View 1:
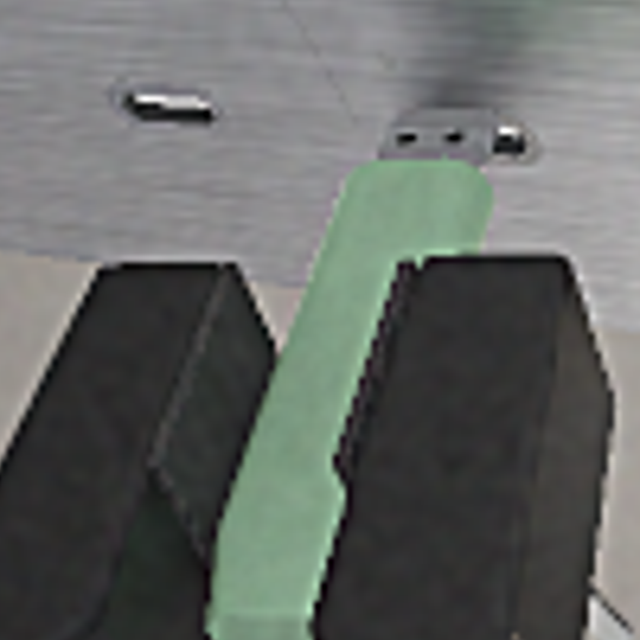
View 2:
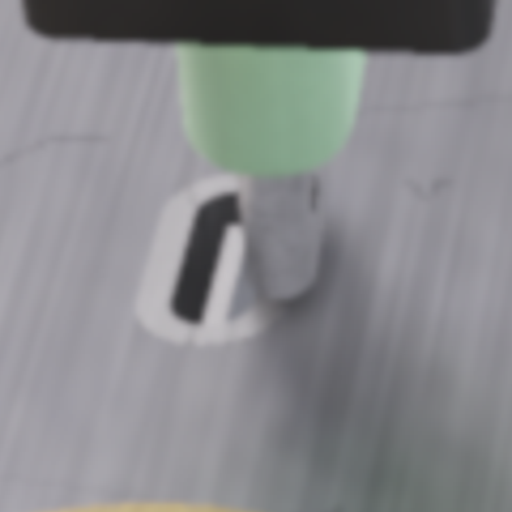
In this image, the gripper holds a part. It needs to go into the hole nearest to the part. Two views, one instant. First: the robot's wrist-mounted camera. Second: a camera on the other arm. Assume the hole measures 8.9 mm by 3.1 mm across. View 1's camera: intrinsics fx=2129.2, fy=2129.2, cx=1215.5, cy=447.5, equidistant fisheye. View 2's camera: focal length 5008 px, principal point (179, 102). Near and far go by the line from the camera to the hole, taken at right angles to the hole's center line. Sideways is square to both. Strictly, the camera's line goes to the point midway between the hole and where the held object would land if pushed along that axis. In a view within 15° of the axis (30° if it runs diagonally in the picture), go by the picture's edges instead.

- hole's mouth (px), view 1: (471, 136)
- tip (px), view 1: (446, 119)
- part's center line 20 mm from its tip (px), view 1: (372, 330)
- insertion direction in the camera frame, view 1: [0.17, -0.80, 0.58]
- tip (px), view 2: (290, 224)
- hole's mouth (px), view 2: (223, 257)
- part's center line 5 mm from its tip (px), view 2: (283, 121)
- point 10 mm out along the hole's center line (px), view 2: (196, 21)
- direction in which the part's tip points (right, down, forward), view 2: [0.07, 0.75, 0.66]
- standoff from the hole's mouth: 1 mm
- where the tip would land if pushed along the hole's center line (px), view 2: (293, 243)
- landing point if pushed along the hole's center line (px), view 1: (450, 111)

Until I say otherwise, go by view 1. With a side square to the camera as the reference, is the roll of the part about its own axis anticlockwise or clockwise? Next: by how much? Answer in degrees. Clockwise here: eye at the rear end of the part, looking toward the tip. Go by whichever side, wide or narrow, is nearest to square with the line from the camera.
30° anticlockwise

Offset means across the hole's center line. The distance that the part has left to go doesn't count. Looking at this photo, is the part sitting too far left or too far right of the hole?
It's sitting too far left.

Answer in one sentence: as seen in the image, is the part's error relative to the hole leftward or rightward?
Its error is leftward.

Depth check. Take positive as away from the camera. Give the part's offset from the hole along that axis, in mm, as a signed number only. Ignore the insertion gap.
-1

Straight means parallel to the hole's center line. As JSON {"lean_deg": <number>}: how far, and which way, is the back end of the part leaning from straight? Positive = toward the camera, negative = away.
{"lean_deg": 8}

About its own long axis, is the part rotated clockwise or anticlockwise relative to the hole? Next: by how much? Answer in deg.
0°

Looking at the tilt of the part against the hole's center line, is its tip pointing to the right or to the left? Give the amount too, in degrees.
6° left
